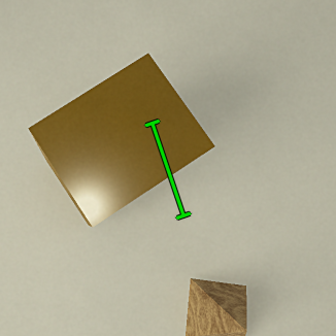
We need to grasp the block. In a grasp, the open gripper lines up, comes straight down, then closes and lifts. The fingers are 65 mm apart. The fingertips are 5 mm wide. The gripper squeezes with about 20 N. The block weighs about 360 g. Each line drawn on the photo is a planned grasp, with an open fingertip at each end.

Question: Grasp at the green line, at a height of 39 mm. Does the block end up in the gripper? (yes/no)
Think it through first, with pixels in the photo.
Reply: Open fingertips: (152, 123) and (183, 215)
Way in: a finger hits the block at (175, 91).
Answer: no
